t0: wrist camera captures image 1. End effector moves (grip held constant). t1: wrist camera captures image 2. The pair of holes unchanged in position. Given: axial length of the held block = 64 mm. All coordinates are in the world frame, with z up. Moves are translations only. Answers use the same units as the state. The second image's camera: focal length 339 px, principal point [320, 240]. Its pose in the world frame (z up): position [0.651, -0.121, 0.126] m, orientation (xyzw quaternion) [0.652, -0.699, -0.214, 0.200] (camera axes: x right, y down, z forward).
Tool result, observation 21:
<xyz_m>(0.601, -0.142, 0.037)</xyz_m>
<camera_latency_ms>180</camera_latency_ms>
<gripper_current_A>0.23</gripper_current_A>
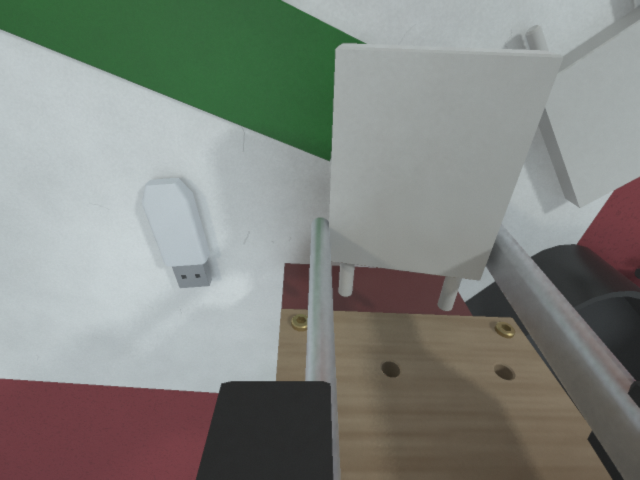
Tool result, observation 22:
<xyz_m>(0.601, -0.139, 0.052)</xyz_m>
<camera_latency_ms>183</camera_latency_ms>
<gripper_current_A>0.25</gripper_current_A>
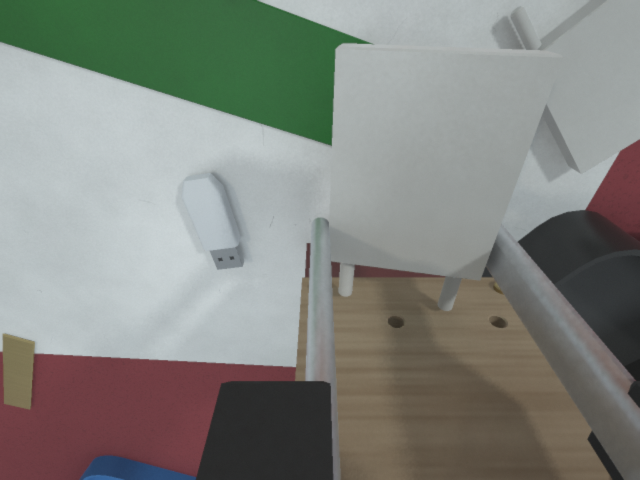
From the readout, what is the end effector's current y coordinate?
-0.139

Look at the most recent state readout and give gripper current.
0.25 A

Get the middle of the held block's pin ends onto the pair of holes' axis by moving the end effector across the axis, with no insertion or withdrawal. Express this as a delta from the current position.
(-0.001, -0.014, 0.006)
